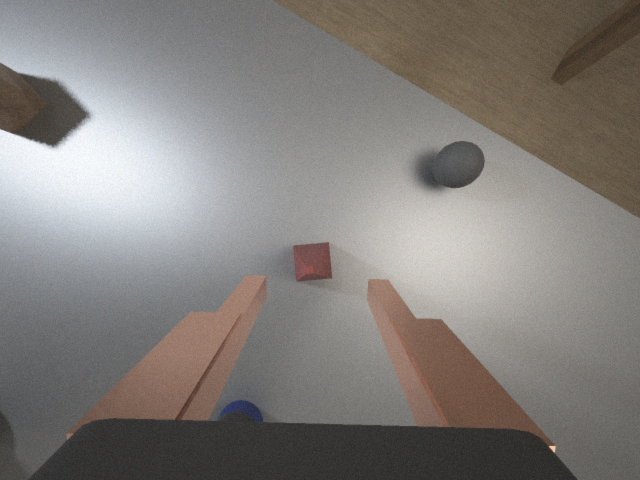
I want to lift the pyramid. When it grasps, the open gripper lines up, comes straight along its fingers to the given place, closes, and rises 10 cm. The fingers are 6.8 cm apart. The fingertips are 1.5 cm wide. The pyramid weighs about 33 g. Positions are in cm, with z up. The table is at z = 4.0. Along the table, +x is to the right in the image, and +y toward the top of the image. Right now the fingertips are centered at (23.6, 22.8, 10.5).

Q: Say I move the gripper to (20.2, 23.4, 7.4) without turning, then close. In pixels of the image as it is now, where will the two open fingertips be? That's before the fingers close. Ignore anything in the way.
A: (233, 271) and (317, 273)

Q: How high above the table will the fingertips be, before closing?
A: 3.4 cm

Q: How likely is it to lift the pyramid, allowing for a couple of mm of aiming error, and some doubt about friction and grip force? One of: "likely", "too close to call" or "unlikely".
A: unlikely

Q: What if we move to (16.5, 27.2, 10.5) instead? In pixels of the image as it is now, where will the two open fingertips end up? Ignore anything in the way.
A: (162, 220) and (263, 224)

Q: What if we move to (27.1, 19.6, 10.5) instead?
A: (319, 334) and (419, 337)
